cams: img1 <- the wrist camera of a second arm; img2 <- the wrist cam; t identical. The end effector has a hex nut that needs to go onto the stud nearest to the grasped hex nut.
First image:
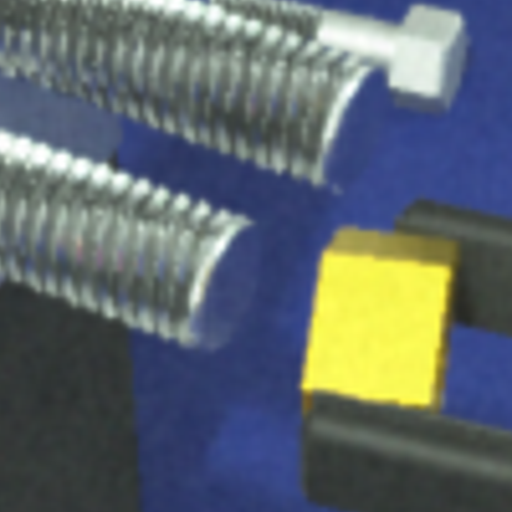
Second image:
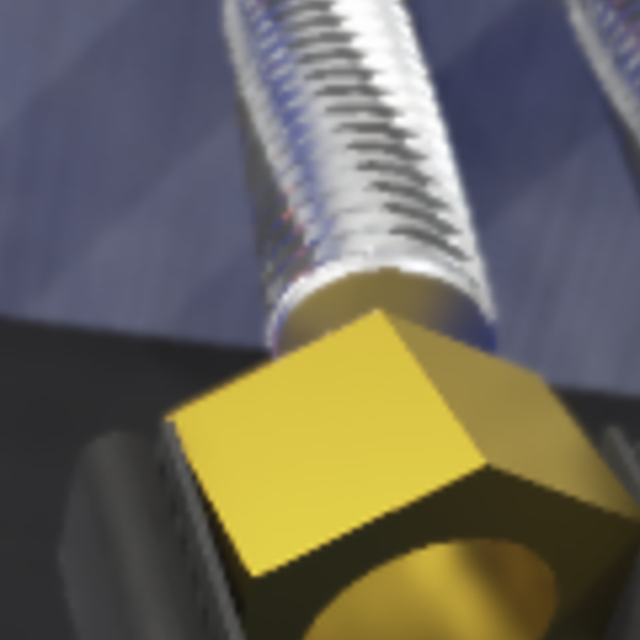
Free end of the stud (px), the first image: (230, 288)
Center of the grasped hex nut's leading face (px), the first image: (318, 356)
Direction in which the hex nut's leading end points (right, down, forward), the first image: [-0.98, -0.14, 0.10]
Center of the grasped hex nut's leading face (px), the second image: (327, 472)
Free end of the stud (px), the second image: (383, 346)
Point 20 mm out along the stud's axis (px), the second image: (440, 633)
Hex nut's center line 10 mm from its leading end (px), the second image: (424, 631)
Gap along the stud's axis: 1.08 cm
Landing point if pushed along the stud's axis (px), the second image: (305, 329)
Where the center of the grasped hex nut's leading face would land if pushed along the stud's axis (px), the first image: (205, 313)
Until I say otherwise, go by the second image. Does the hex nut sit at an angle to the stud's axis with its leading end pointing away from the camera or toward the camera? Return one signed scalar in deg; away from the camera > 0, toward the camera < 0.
-8
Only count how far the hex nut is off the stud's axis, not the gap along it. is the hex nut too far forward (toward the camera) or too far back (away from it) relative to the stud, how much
too far forward, 1.8 mm
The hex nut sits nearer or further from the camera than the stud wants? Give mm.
Nearer, 1.8 mm.
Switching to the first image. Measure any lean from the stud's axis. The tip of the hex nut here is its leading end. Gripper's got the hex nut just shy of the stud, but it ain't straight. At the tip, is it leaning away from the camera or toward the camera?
Toward
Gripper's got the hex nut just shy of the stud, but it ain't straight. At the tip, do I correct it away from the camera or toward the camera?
Away
